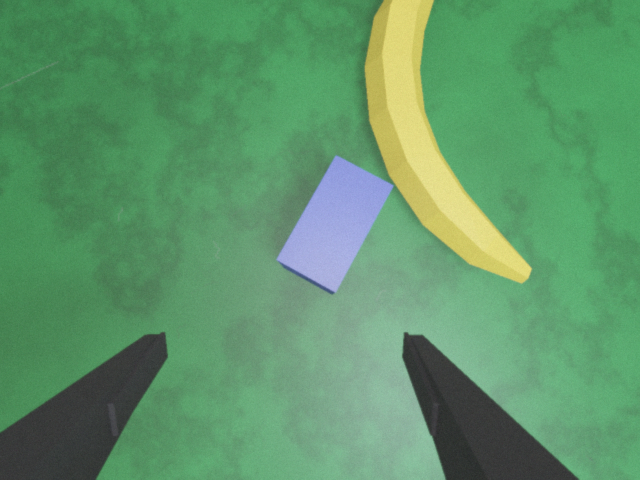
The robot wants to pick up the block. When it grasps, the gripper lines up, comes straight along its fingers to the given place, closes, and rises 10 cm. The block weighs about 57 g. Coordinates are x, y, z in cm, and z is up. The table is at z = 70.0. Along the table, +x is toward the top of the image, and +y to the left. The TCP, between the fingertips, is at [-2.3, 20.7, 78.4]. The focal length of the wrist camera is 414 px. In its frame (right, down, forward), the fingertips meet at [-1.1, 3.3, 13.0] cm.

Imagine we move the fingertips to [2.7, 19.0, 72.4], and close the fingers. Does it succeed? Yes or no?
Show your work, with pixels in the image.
Open fingertips: [254, 226] and [409, 227]
Their height above the table: 2.4 cm
Way in: clear.
The fingers overlap it by 2.1 cm from their tips.
Width at the pads: 3.7 cm
Once gripped, the pads press on it head-on.
Weight: about 57 g
Center of mass: [334, 230]
The pads can hold that.
Answer: Yes

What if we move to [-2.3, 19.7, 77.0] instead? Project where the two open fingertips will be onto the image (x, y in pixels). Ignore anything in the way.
[210, 340] and [422, 340]

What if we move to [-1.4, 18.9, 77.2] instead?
[232, 314] and [445, 315]
